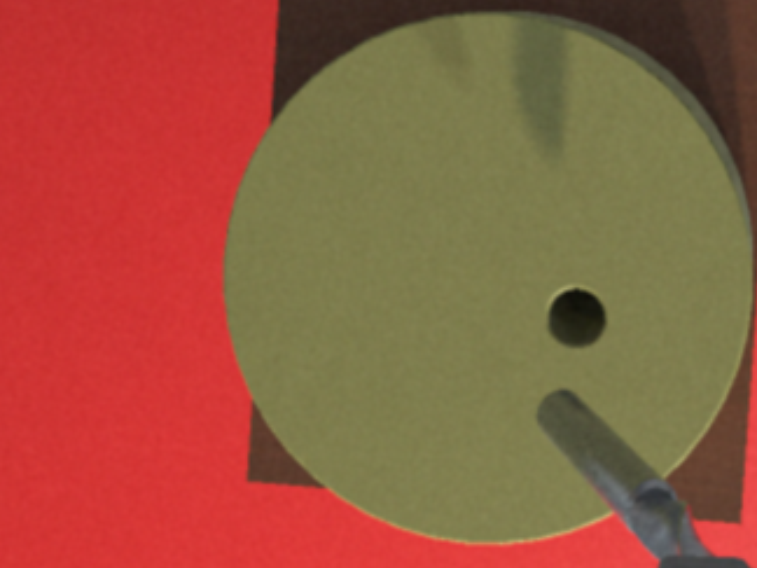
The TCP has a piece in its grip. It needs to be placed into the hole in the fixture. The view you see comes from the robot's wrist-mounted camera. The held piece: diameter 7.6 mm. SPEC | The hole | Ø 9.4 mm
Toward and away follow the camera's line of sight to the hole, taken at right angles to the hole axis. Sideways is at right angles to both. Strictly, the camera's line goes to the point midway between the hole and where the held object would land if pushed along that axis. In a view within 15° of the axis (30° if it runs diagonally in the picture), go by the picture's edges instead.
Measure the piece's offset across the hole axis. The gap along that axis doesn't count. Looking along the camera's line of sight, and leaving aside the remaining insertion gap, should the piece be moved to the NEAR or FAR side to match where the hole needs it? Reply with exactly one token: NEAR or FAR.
NEAR
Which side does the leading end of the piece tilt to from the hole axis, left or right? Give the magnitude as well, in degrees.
26 degrees left
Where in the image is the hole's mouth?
(576, 317)
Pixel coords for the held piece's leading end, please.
(558, 411)
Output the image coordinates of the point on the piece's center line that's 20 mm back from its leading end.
(604, 460)
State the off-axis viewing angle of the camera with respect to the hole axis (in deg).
15
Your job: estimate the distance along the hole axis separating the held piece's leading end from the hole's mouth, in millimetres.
13.3
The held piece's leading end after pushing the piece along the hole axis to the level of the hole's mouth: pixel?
(570, 387)
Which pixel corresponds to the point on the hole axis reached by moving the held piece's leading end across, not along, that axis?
(564, 337)
